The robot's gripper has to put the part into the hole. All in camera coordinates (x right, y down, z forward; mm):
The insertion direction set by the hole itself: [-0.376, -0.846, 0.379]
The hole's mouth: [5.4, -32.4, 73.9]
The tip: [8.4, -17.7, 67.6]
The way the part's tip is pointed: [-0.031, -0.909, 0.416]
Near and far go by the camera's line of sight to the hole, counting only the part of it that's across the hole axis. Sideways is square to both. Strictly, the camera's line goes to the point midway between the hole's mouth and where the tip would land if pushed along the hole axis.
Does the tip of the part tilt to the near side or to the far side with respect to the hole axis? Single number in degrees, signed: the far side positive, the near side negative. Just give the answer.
10

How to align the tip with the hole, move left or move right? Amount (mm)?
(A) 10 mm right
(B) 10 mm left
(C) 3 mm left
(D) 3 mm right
D

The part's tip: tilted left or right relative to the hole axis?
Right
